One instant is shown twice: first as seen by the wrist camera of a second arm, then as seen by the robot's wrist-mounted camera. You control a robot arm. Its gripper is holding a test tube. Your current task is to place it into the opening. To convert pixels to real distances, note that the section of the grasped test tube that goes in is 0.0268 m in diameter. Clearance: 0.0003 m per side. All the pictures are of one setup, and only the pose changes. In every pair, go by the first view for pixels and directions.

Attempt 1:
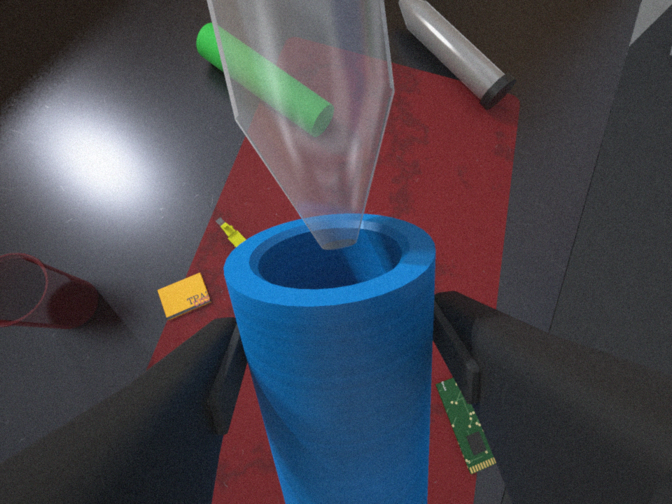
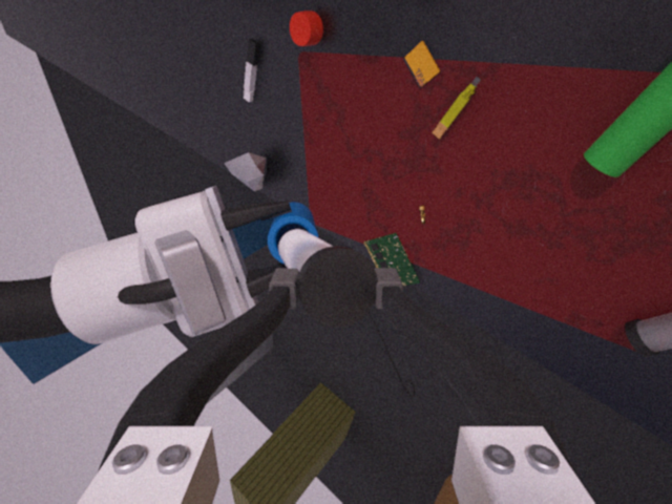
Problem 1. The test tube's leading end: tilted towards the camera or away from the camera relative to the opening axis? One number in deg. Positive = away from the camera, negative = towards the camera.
-10
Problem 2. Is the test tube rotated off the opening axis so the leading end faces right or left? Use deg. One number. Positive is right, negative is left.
4
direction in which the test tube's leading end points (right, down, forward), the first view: [0.17, 0.95, 0.26]

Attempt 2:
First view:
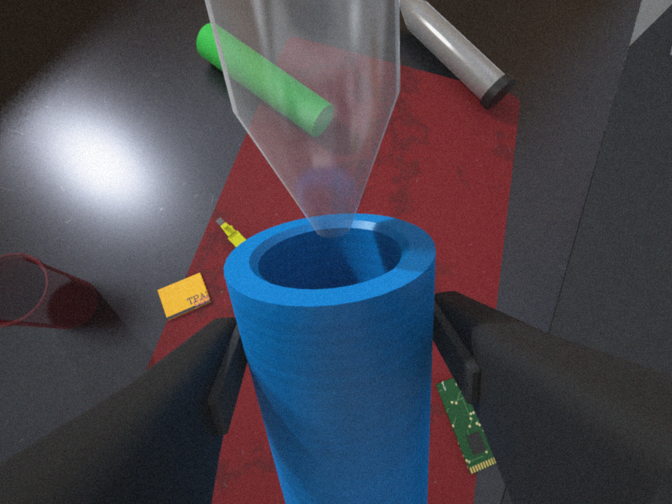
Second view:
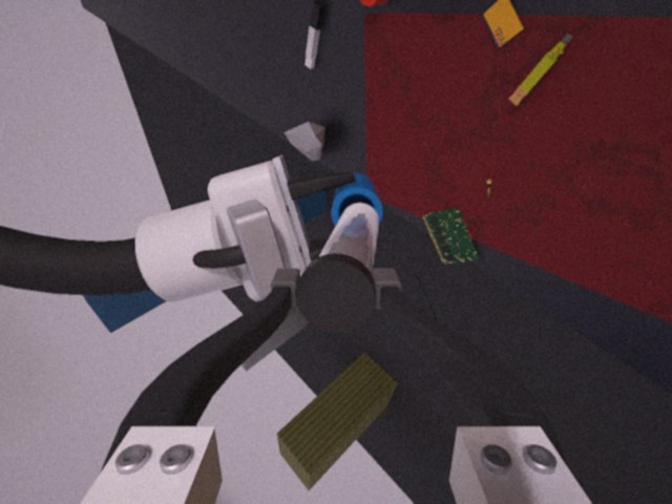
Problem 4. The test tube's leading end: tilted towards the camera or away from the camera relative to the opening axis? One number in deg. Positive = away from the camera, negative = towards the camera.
7
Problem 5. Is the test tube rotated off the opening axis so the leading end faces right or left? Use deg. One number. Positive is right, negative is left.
1
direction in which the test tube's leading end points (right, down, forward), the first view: [0.11, 0.85, 0.52]

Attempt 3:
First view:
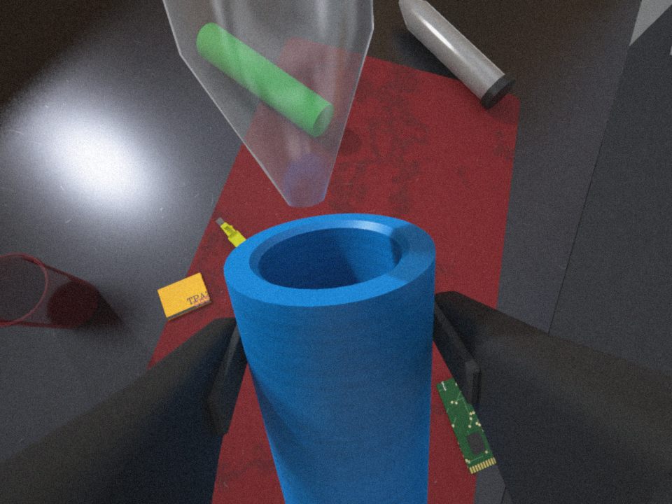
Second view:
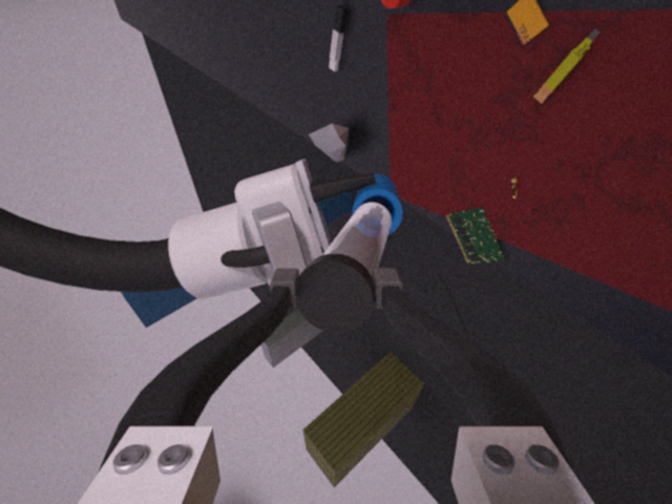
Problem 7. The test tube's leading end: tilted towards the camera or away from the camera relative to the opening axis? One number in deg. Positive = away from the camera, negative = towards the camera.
7
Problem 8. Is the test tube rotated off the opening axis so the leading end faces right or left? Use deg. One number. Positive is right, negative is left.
2
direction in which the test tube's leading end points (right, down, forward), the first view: [0.11, 0.84, 0.53]

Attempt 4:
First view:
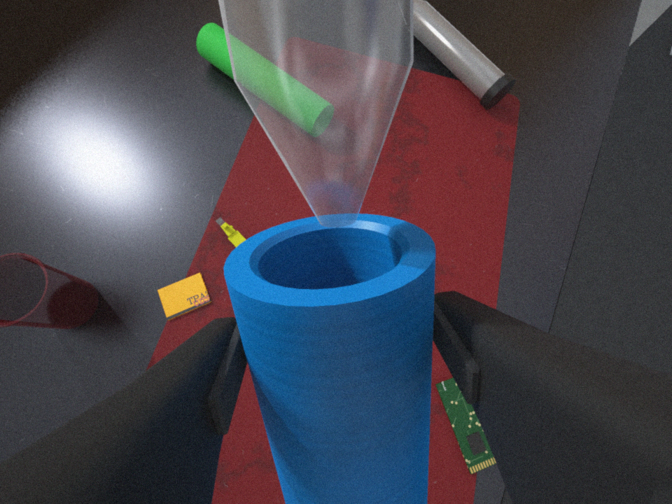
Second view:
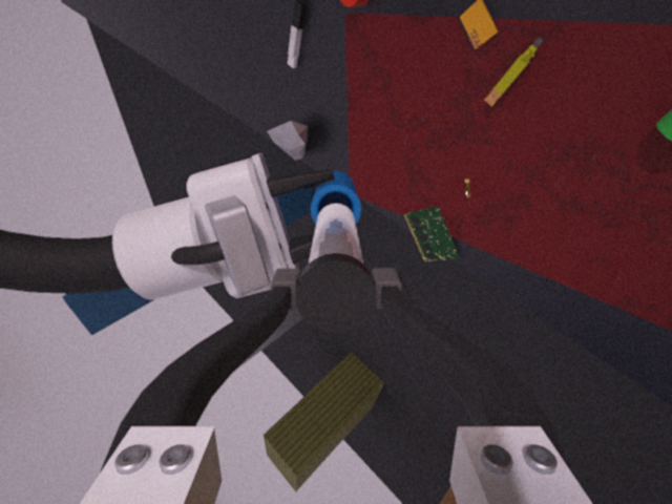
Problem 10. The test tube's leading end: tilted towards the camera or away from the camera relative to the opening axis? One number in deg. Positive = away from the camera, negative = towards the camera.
0
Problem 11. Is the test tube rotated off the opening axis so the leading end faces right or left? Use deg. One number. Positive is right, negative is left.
0
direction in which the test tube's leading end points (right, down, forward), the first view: [0.09, 0.90, 0.42]
